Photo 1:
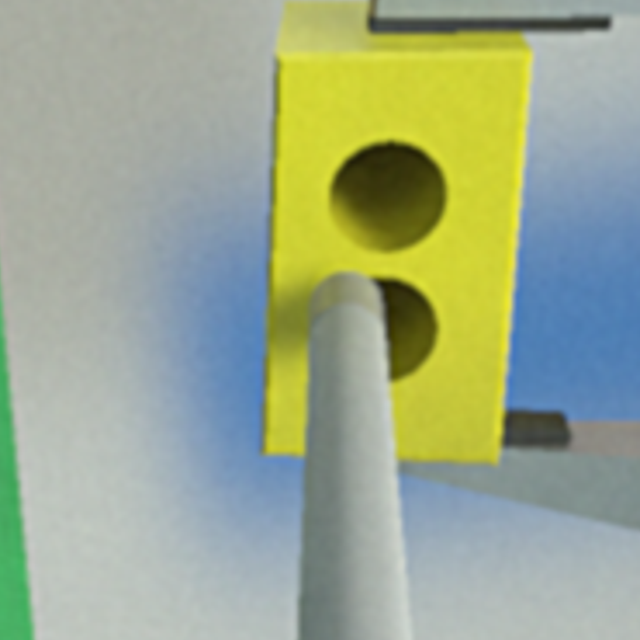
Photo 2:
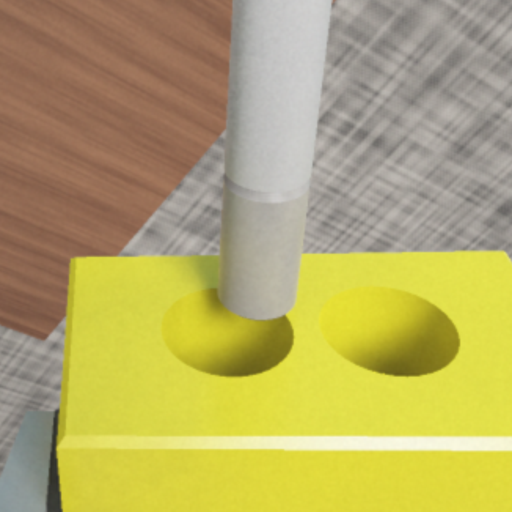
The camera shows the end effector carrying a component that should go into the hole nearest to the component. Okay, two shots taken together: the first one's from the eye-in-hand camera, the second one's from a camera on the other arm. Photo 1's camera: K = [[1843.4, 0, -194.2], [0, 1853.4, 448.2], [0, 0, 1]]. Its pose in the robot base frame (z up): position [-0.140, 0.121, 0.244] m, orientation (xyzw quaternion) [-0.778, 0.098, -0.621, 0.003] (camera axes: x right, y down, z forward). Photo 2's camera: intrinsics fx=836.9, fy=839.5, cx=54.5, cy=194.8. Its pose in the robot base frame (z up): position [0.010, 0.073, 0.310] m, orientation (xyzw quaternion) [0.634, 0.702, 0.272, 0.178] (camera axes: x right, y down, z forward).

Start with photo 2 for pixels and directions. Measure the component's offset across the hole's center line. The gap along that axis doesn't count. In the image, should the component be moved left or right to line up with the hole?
Left

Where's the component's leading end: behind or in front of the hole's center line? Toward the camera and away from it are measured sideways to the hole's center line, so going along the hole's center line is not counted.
Behind

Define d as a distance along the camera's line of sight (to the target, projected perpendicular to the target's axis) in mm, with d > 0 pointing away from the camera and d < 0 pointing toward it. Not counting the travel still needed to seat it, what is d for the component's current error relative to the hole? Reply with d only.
4.1

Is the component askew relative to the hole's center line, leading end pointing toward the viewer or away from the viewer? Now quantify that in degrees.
0°
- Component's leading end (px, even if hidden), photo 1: [345, 301]
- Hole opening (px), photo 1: [379, 330]
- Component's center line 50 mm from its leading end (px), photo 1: [349, 468]
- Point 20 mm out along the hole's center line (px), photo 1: [384, 389]
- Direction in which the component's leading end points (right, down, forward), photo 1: [0.26, -0.34, 0.90]
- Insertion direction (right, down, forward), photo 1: [0.26, -0.34, 0.90]
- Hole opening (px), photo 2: [226, 329]
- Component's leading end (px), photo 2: [255, 302]
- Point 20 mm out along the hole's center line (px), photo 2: [238, 137]
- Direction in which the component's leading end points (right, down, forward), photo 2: [0.06, 0.84, 0.54]
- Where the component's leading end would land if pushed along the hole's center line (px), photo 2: [255, 303]
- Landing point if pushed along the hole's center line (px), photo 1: [345, 301]

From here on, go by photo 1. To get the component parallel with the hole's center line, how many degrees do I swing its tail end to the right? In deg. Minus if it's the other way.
0
